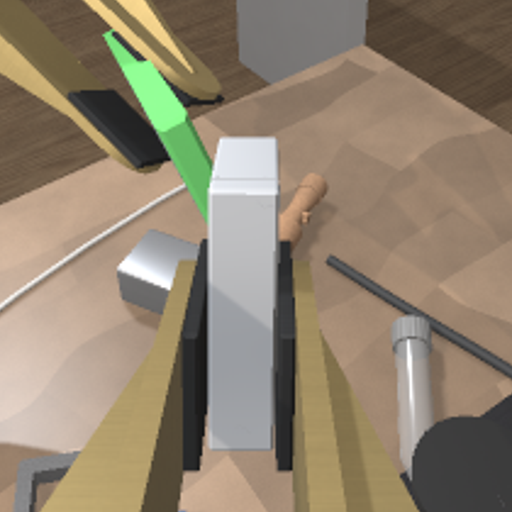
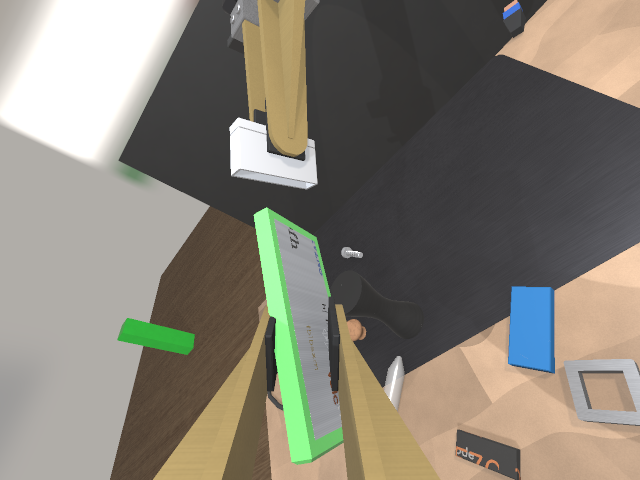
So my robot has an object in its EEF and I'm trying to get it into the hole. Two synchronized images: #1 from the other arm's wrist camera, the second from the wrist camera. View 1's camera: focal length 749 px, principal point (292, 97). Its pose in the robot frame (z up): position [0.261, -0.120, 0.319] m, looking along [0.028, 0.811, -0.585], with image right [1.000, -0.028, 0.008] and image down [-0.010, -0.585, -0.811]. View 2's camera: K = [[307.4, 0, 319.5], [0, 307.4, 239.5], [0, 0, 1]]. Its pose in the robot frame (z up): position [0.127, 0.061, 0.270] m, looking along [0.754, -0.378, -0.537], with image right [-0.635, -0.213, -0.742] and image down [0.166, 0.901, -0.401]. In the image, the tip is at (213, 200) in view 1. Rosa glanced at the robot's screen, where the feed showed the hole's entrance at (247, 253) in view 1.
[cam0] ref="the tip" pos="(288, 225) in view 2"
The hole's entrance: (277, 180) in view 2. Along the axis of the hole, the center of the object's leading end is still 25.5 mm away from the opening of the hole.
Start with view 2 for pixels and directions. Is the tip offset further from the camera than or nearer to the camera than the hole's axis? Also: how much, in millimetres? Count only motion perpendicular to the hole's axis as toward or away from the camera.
7.0 mm nearer
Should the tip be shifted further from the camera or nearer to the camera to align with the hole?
Further
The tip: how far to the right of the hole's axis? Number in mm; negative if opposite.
4.3
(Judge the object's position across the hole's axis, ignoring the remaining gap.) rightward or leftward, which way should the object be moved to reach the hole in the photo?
leftward
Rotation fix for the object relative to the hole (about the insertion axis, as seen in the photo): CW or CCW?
CCW
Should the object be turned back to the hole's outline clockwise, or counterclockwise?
counterclockwise
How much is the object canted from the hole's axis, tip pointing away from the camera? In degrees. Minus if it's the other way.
18
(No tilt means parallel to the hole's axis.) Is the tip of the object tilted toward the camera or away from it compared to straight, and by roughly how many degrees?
Away from the camera, 18°
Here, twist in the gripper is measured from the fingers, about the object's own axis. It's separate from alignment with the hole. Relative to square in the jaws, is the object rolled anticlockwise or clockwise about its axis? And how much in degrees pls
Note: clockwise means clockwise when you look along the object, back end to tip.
31 degrees anticlockwise
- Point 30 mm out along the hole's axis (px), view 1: (251, 193)
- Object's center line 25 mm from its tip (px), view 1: (188, 158)
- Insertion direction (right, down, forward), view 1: [0.03, 0.25, -0.97]
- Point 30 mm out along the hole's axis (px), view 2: (279, 237)
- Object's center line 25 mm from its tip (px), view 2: (297, 273)
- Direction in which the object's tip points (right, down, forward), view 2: [-0.22, -0.87, 0.43]
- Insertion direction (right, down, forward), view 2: [-0.07, -0.98, 0.16]
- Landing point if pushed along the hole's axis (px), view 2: (285, 174)
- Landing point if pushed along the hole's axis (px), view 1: (203, 252)
